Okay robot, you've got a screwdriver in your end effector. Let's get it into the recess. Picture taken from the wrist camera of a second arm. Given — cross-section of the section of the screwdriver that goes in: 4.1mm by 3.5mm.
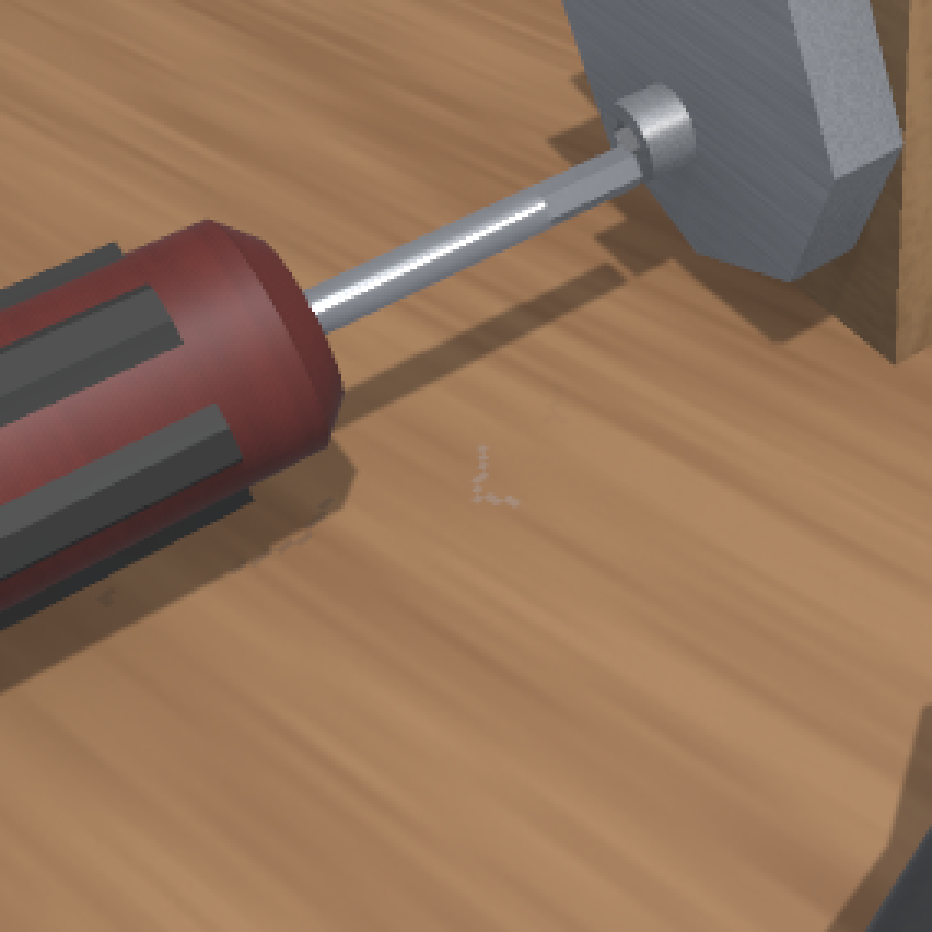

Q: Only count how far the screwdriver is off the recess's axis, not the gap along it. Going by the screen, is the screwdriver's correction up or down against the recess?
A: The correction is up on the screen.
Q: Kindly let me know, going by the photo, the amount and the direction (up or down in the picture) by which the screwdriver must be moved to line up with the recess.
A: Up, 1.9 mm
